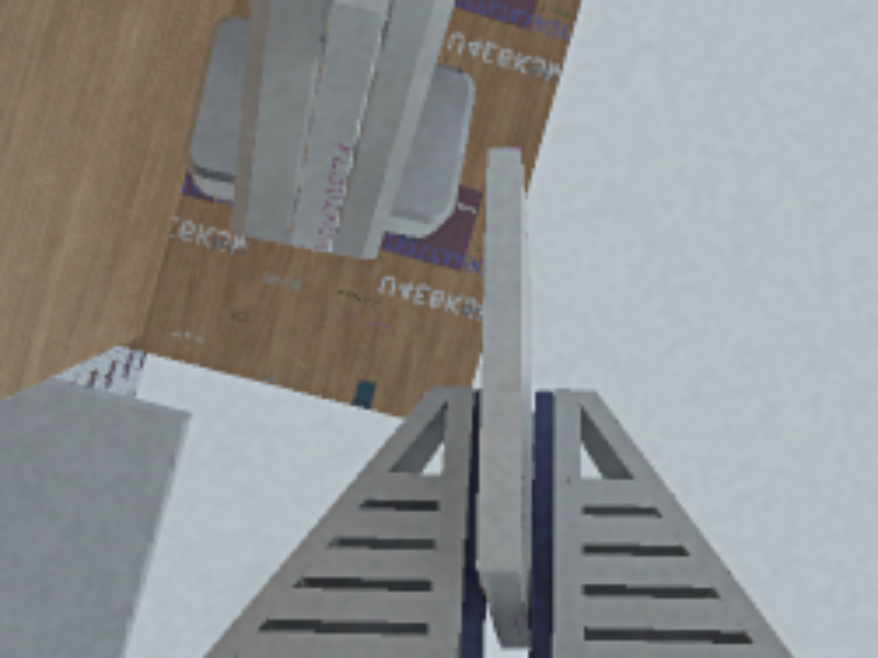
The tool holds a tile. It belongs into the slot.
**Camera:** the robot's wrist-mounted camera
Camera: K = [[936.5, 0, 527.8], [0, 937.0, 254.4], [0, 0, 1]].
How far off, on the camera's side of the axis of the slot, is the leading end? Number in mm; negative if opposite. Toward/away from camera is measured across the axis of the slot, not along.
-2.1
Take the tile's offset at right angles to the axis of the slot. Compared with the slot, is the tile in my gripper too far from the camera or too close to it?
It's too far from the camera.
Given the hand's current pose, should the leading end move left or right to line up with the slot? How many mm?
Left, 21.5 mm
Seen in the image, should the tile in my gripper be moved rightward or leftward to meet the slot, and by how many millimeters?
Leftward, 21.5 mm
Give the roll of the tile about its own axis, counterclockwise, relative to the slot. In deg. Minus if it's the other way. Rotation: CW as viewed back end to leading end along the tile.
+19.9
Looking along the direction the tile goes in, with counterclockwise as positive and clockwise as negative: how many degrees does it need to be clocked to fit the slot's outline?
-19.9°
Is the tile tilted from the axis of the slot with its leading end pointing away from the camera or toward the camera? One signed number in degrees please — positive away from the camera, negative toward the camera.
-1.1
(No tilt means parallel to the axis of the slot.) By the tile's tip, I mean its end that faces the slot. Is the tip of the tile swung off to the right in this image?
No.
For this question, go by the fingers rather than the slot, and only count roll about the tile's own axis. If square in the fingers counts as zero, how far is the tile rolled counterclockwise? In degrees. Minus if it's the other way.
+3.7
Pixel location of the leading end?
(511, 222)
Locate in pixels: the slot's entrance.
(327, 156)
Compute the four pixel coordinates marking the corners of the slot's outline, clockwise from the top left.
(319, 62), (371, 74), (333, 232), (291, 224)
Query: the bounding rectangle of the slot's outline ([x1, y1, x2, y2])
[291, 62, 371, 232]
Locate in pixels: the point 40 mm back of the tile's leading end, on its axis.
(509, 577)
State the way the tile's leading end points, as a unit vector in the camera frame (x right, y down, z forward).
[0.00, -0.82, 0.58]
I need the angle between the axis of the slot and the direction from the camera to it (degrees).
49.0 degrees
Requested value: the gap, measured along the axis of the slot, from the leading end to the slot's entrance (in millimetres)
4.5 mm
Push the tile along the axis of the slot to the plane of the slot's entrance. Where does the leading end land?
(512, 192)
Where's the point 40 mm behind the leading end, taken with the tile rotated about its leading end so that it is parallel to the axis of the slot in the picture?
(497, 574)
